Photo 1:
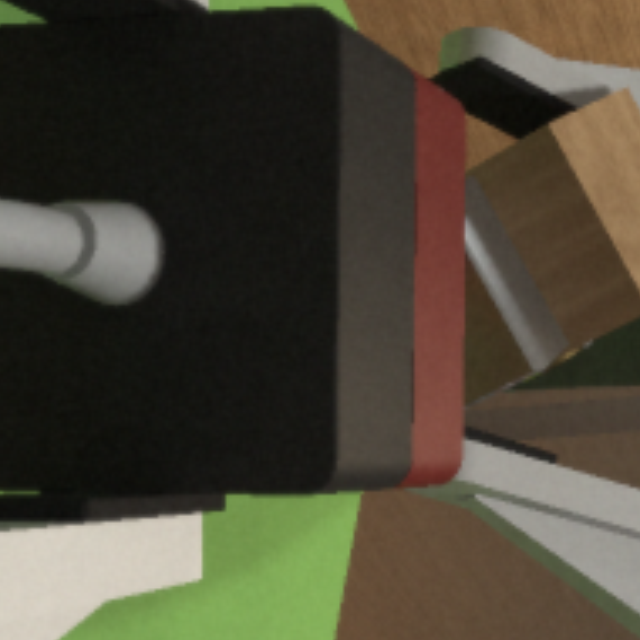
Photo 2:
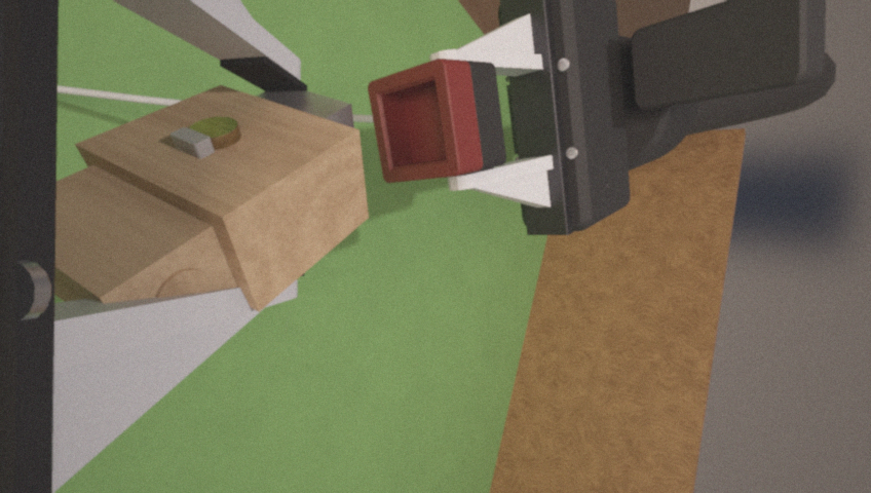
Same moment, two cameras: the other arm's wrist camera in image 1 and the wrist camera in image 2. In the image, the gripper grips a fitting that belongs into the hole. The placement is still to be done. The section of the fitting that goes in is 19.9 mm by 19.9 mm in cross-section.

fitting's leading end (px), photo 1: (409, 327)
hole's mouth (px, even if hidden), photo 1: (285, 292)
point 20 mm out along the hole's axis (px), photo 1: (380, 314)
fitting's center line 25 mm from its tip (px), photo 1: (493, 269)
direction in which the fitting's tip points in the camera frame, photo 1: [-0.25, 0.32, -0.91]
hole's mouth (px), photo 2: (410, 126)
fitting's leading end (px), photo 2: (324, 132)
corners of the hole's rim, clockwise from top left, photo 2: (378, 95), (432, 79), (444, 160), (391, 167)
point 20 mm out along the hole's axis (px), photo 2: (355, 131)
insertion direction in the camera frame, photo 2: [0.64, -0.24, 0.73]
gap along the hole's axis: 28.9 mm
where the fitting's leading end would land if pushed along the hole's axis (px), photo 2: (408, 125)
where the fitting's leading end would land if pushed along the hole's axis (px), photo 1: (277, 298)

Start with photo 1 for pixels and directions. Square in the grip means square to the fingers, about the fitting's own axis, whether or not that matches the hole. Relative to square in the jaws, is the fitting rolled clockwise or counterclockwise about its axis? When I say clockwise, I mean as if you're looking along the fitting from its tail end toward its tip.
clockwise

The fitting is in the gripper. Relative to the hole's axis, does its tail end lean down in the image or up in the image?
up

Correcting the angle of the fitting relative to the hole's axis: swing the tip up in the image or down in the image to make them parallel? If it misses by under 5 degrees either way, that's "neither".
up

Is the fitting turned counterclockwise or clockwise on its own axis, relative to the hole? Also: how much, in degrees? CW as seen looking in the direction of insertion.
clockwise, 26 degrees

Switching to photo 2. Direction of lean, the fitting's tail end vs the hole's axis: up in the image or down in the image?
down

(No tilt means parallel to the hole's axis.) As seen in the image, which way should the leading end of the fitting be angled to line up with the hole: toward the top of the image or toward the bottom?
bottom

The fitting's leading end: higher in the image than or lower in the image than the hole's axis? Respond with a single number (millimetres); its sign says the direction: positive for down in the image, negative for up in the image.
-0.4
